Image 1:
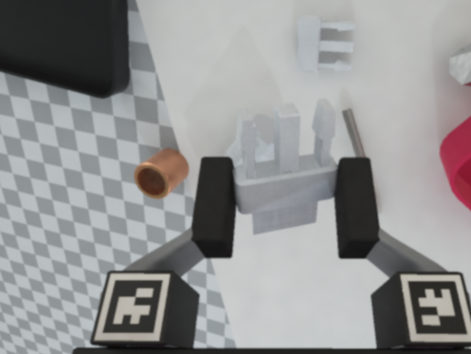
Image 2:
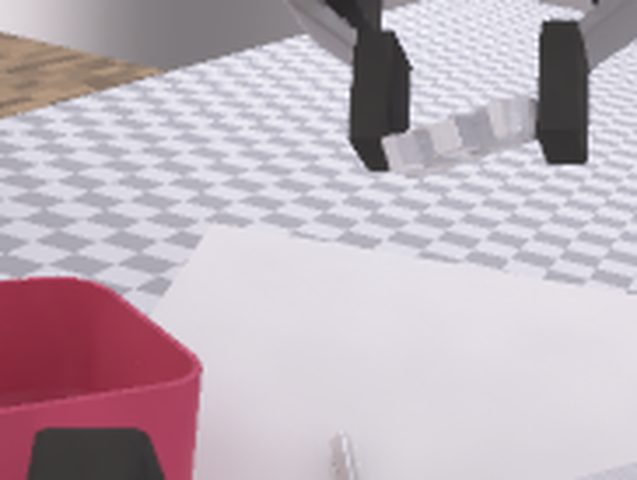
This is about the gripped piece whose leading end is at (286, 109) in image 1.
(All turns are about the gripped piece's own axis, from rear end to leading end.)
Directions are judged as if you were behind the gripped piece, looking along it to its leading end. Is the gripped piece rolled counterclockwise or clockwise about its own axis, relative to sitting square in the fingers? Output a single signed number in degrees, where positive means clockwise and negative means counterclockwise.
15
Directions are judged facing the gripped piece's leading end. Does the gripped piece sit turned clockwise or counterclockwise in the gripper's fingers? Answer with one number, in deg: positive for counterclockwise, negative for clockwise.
15
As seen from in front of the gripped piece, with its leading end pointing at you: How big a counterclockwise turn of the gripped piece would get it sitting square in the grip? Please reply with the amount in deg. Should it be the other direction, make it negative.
-15
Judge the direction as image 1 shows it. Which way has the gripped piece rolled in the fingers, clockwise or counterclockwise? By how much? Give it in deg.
15 degrees counterclockwise
